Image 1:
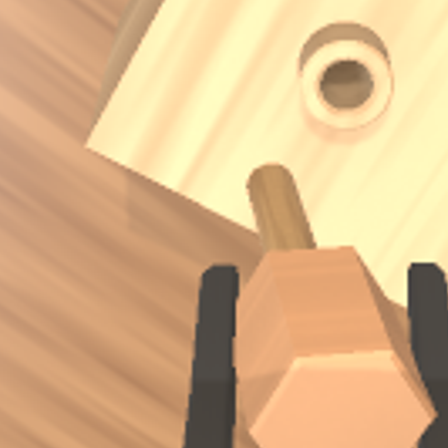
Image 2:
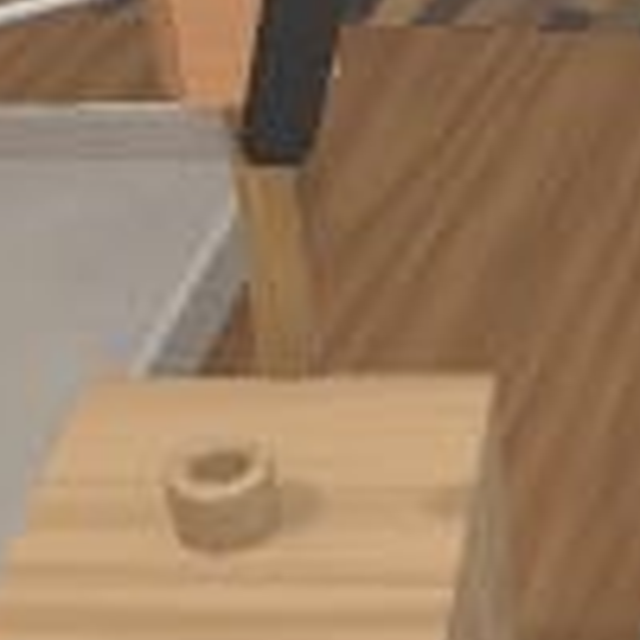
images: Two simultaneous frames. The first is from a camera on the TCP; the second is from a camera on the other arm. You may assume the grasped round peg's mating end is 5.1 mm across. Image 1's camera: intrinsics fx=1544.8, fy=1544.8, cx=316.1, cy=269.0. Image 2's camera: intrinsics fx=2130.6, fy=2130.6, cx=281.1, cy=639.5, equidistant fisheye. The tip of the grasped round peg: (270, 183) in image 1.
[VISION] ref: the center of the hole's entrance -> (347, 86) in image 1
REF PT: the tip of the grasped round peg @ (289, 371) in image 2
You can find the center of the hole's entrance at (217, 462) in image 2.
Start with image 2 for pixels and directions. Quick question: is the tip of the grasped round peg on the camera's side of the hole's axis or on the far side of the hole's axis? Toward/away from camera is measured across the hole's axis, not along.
camera's side
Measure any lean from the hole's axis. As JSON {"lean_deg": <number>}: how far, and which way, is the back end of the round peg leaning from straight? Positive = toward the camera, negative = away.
{"lean_deg": -7.5}
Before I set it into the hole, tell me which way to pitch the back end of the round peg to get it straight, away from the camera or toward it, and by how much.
Toward the camera by 7.5°
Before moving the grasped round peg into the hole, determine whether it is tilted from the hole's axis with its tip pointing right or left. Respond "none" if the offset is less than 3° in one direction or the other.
none
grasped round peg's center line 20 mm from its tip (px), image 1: (298, 276)
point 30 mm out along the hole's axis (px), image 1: (363, 195)
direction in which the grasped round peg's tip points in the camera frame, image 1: [-0.16, -0.48, 0.86]
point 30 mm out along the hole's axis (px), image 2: (168, 182)
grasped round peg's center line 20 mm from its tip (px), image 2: (260, 159)
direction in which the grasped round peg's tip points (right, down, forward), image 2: [0.13, 0.85, 0.52]
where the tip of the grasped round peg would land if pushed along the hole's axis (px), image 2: (307, 491)
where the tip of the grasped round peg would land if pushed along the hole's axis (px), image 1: (269, 137)
